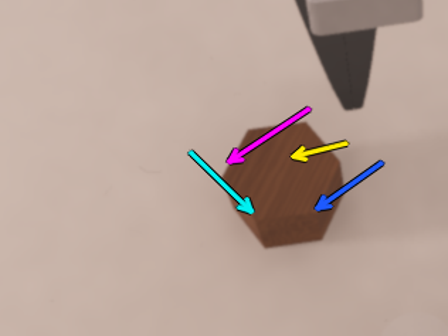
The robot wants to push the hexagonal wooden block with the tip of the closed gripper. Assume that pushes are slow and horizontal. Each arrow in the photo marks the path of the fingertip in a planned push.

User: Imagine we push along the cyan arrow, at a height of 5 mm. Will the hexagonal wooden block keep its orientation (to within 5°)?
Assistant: No.
